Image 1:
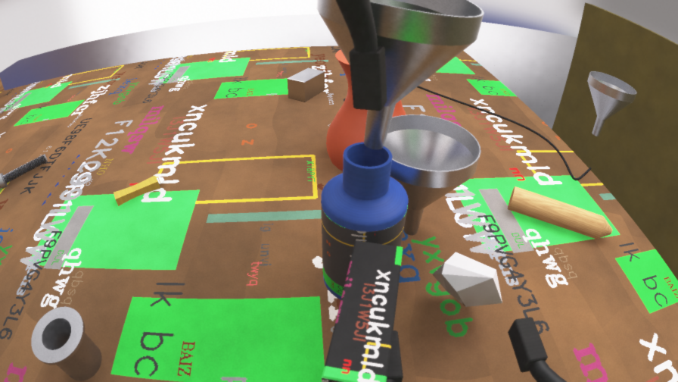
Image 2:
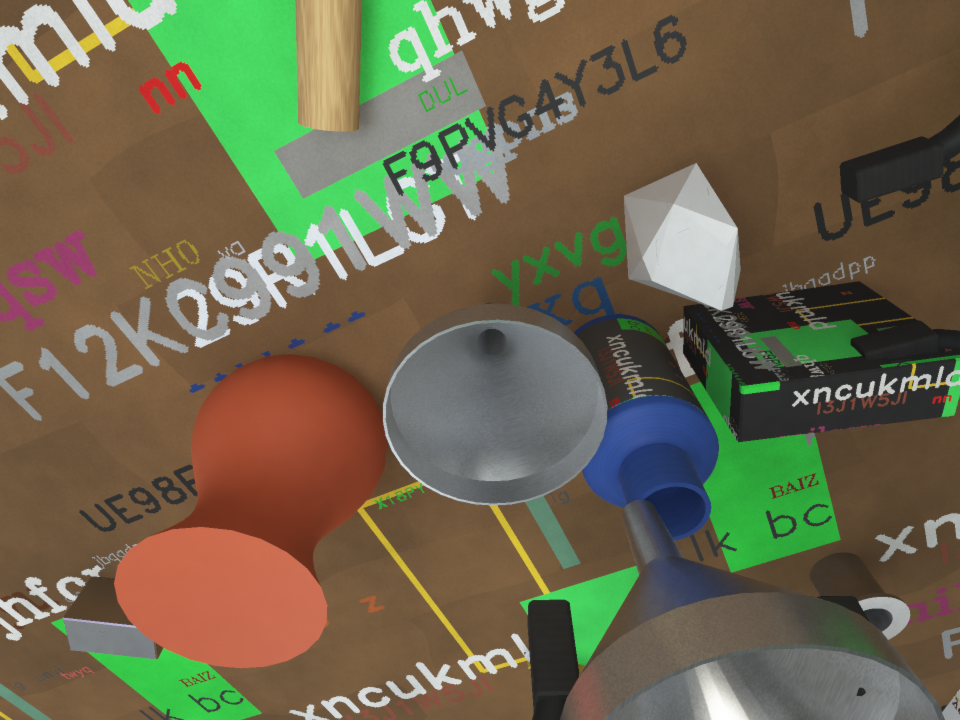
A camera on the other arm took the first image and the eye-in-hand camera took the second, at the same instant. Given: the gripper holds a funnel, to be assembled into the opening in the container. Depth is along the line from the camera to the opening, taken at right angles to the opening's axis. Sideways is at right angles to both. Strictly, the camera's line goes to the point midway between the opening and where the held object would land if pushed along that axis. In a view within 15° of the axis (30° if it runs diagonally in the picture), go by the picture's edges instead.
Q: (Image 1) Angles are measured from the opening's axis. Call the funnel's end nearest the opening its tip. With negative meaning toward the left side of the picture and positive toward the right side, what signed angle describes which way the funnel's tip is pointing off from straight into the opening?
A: -5.6°
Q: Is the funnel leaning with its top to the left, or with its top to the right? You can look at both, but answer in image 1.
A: Top to the right
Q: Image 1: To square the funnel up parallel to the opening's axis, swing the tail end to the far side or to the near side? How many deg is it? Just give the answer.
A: 3.1° to the far side
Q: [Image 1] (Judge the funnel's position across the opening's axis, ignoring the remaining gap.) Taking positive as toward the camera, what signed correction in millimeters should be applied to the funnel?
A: +8.6 mm
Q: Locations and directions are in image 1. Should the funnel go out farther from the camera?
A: No
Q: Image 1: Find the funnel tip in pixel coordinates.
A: (374, 143)
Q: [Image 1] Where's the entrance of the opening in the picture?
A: (367, 154)
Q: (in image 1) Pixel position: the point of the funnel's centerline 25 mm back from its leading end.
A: (383, 95)
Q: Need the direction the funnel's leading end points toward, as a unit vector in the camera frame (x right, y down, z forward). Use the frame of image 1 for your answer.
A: [-0.10, 0.74, 0.67]
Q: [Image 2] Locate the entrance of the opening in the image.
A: (671, 512)
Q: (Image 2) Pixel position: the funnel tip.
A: (638, 514)
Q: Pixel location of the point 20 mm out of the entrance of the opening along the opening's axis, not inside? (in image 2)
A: (694, 571)
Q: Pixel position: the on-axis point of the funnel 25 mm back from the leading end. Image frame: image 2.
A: (668, 581)
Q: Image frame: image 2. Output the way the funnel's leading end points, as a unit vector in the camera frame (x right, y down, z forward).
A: [-0.03, -0.39, 0.92]
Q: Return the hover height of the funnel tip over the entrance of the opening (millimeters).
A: 0.7
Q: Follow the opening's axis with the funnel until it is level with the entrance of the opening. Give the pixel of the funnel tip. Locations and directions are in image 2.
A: (638, 512)
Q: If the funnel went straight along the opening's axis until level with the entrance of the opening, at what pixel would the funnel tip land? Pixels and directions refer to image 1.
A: (373, 144)
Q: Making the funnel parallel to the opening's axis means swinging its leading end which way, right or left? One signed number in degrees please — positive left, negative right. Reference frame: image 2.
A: -3.9
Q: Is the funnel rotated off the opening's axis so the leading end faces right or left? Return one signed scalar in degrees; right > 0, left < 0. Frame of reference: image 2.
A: -3.9
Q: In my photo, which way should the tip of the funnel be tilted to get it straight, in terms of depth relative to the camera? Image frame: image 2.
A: Toward the camera
